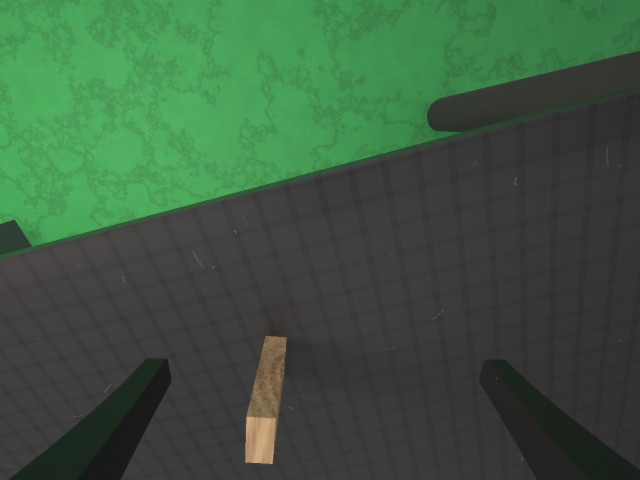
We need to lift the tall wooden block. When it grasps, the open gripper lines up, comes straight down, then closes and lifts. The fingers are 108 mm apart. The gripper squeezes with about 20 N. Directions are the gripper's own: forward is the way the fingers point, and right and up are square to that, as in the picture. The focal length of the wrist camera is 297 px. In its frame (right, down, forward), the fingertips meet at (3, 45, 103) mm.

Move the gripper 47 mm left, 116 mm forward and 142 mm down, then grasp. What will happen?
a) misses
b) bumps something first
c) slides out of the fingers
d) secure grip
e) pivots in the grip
d
